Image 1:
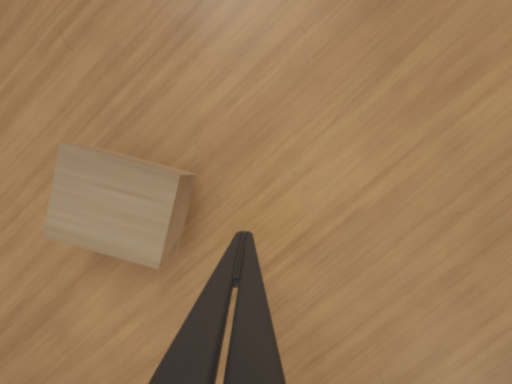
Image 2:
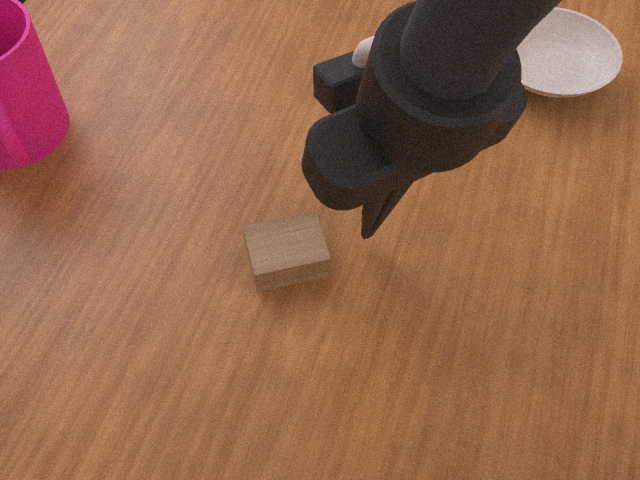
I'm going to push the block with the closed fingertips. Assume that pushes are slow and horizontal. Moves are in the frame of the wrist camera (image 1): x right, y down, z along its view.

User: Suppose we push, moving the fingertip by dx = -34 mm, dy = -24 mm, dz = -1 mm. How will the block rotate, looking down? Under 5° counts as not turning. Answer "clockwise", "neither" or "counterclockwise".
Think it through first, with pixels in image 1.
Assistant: The push goes from [244, 234] to [172, 185].
In image 1, it goes mostly left.
The center of mass is at [125, 203].
The push's line passes above the center of mass.
Pushing left, above the center of mass, turns it counterclockwise.
Answer: counterclockwise

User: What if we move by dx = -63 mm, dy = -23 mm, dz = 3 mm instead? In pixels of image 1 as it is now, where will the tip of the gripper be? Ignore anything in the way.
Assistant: [118, 187]

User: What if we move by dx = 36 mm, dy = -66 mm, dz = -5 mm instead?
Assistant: [322, 93]

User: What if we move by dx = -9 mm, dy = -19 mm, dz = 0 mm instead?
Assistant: [224, 196]

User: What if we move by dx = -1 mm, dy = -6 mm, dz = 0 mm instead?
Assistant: [243, 222]
